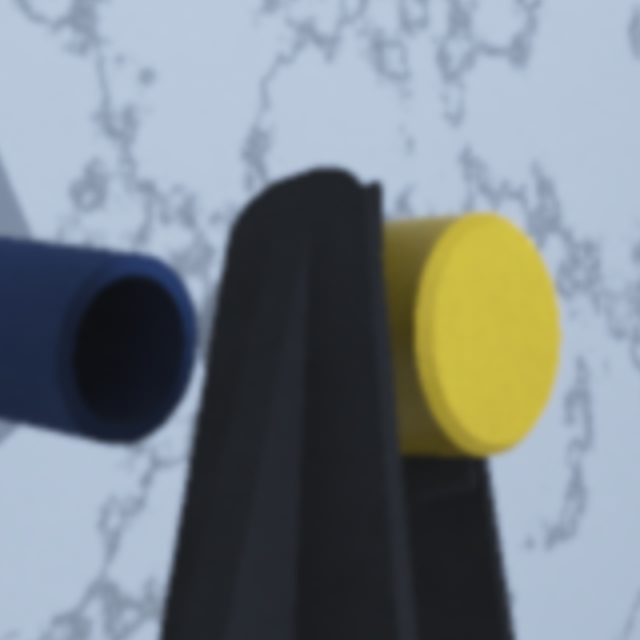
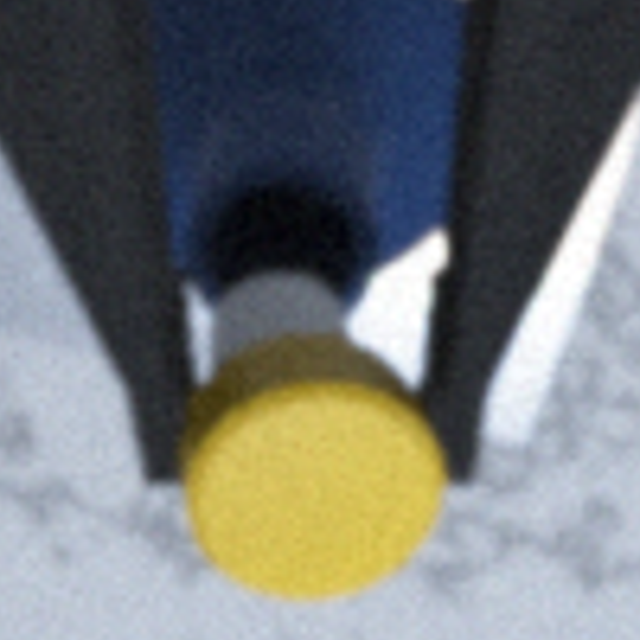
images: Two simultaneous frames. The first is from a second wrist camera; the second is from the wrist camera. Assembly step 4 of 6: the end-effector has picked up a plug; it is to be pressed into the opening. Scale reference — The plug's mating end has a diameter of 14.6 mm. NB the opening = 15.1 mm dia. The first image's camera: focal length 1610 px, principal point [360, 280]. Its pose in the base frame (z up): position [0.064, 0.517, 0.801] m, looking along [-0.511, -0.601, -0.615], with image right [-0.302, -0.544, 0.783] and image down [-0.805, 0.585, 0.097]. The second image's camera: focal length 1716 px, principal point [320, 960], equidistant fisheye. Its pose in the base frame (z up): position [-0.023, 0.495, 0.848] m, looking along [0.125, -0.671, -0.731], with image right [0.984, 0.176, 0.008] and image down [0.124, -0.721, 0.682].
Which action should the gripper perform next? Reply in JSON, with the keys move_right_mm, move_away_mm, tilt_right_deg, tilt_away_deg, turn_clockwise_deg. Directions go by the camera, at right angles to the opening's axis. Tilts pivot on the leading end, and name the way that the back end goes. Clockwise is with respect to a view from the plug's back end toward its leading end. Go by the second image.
{"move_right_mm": 0.1, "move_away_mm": -3.8, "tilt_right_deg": -7, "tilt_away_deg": -4, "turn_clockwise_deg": 0}
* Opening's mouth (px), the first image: [131, 349]
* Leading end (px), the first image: [248, 339]
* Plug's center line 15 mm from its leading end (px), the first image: [370, 336]
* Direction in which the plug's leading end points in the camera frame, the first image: [-0.77, 0.04, 0.64]
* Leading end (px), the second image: [278, 338]
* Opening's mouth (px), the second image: [282, 255]
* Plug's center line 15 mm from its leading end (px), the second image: [297, 416]
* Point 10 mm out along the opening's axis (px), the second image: [281, 290]
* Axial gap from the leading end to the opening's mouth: 12.8 mm
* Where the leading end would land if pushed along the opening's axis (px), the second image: [280, 290]
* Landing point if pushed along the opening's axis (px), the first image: [153, 323]
